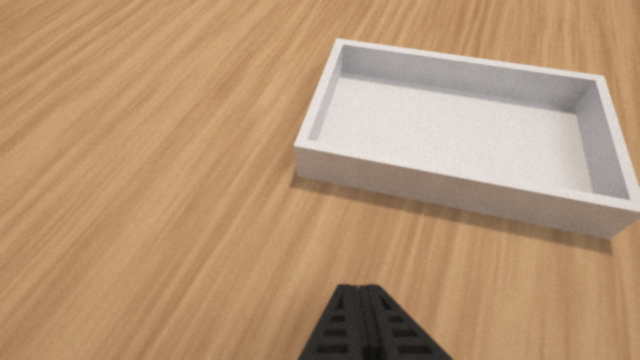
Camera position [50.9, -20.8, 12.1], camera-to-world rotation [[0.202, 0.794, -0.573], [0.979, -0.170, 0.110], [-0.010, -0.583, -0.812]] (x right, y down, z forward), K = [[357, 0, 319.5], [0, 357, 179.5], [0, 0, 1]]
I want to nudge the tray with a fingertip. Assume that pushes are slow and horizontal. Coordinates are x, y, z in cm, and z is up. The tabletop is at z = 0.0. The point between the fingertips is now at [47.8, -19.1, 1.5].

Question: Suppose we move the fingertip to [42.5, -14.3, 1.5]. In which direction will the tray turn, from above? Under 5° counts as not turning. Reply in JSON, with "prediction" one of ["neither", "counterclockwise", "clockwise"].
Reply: {"prediction": "neither"}
